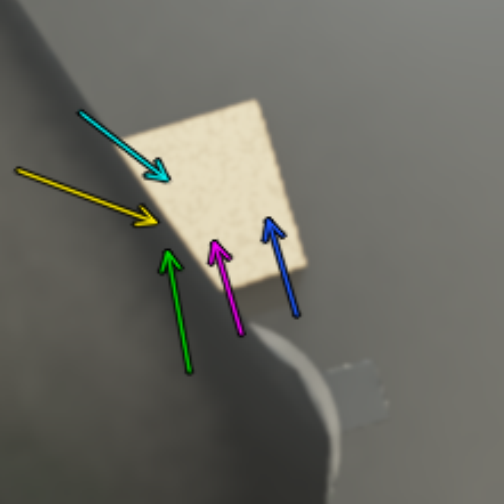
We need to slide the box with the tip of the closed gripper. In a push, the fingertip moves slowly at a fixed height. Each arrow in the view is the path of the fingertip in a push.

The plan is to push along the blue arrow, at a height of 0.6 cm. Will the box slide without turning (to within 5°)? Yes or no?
No
